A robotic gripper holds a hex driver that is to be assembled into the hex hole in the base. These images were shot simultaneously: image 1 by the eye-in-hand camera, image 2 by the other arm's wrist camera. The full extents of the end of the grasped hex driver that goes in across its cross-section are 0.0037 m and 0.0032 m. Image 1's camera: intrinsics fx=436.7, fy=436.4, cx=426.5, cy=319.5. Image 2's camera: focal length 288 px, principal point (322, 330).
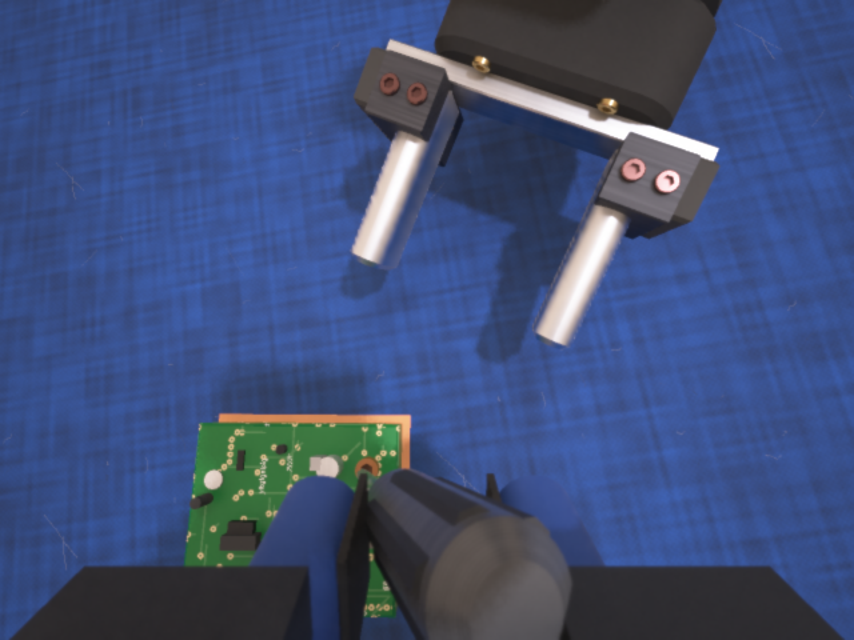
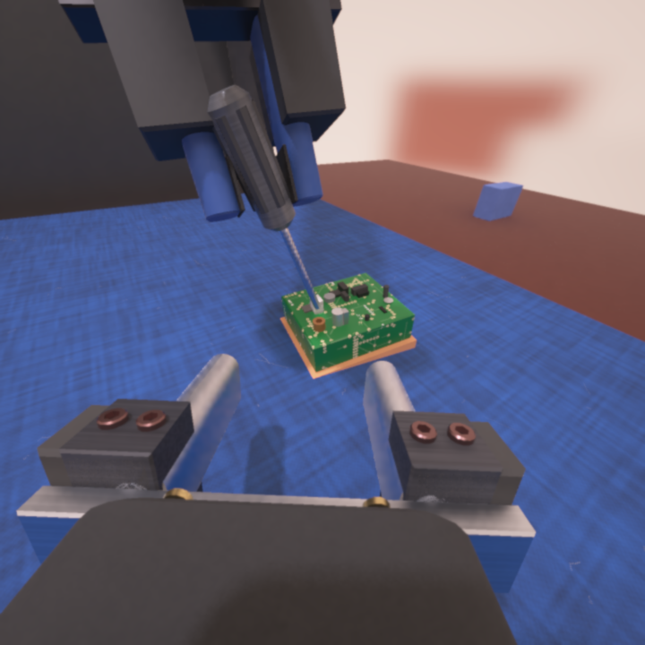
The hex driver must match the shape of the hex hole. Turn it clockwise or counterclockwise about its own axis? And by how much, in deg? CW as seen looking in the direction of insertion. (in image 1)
Clockwise, 9°
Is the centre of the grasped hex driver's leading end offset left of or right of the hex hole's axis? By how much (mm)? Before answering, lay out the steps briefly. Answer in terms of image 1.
Leading end at (362, 474), hex hole at (366, 470)
Gap along the axis ≈ 9.3 mm
Pushed straight in, it lands at (366, 470)
Its miss has a component of 0.1 px right
Scale that way ≈ 3.19 px/mm
Offset = 0.1 / 3.19 = 0.0 mm
Answer: 0.0 mm
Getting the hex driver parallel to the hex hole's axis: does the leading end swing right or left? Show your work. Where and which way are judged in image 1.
Leading end at (362, 474)
50 mm back along its center line: (399, 508)
If it were straight, that would be at (322, 512)
The difference has a component of 75.4 px right
At about 5.46 px/mm, that's 75.4 / 5.46 = 13.8 mm
Its back end leans asin(13.8 / 50) = 16° that way, so its leading end points left
Answer: Right
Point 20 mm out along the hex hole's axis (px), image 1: (356, 479)
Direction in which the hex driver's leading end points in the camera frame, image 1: [-0.28, 0.21, 0.94]
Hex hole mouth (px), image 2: (318, 320)
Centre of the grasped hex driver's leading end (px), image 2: (317, 307)
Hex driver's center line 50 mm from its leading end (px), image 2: (281, 225)
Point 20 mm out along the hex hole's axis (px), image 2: (316, 291)
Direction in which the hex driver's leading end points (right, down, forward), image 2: [0.29, 0.64, 0.71]
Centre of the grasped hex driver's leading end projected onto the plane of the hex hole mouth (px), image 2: (318, 320)
